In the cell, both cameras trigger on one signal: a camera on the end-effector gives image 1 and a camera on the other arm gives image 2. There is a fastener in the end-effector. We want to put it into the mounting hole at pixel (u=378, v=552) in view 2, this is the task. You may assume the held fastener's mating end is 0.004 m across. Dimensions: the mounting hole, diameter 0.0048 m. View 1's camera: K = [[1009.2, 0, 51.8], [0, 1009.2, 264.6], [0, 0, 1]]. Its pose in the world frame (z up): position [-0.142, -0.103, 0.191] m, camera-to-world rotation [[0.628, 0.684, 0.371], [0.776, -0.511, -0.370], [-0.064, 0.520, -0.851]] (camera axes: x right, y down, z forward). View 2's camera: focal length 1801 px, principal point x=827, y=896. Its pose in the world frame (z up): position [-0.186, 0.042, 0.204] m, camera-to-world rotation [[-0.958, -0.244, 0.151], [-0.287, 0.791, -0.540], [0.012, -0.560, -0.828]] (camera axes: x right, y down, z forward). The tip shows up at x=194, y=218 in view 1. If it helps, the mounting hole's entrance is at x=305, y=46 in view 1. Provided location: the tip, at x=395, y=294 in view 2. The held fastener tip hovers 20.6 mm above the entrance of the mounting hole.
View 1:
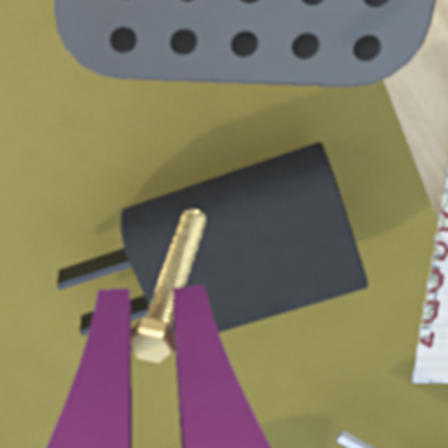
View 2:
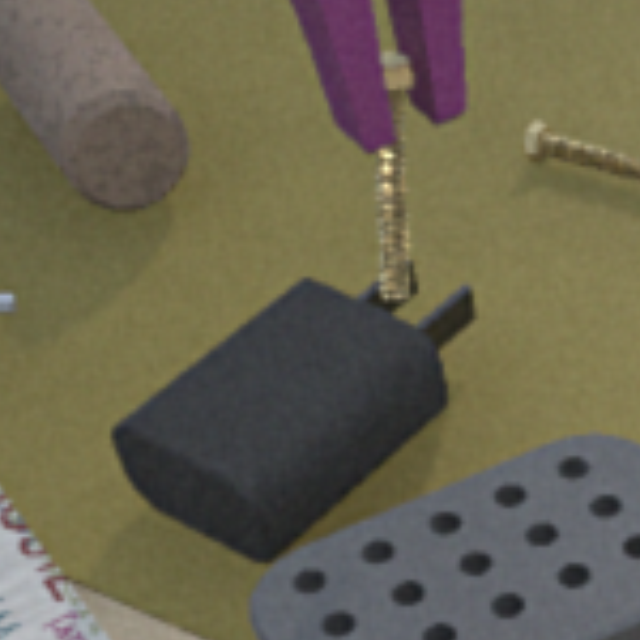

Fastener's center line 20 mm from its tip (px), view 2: x=390, y=147
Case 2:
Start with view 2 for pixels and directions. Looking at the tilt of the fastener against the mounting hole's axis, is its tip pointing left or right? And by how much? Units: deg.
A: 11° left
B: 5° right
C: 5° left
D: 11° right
A
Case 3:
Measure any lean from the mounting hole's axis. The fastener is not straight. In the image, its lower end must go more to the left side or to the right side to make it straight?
right
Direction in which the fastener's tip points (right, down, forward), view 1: [0.31, -0.64, 0.71]
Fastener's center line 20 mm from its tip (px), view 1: x=166, y=297
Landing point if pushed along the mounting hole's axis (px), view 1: x=188, y=164
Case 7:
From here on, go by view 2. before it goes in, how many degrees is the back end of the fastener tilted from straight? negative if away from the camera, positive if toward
-14°
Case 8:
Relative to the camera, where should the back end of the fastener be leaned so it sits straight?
Toward the camera
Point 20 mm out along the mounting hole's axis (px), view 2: x=348, y=442
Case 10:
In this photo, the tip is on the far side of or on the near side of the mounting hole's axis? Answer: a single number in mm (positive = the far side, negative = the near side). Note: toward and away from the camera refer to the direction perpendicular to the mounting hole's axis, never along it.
27.4
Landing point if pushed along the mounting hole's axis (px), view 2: x=420, y=410
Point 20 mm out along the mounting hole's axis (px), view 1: x=325, y=89
